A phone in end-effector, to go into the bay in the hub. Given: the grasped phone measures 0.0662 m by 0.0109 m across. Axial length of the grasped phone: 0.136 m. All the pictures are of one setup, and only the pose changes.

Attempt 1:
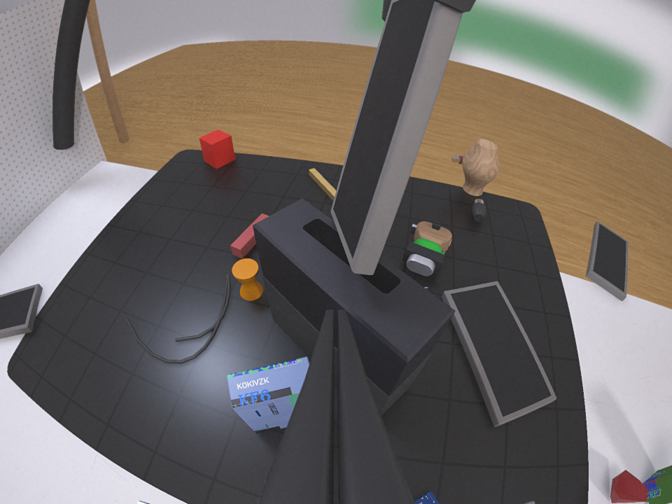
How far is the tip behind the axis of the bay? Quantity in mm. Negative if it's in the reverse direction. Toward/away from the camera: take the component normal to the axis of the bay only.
0.2
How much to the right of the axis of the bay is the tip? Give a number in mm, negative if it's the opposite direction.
-0.5
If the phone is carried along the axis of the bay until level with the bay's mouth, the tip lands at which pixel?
(347, 252)
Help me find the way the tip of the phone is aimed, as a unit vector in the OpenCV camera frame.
[-0.25, 0.83, 0.49]

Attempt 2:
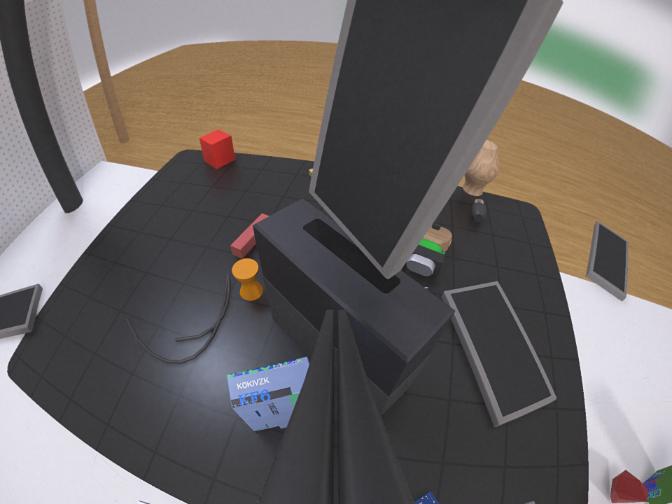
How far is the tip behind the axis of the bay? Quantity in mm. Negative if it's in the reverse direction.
-1.1
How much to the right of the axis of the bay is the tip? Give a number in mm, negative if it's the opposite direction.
1.1
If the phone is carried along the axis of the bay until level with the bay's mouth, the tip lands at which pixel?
(350, 253)
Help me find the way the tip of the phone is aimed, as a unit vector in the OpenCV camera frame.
[-0.18, 0.53, 0.83]
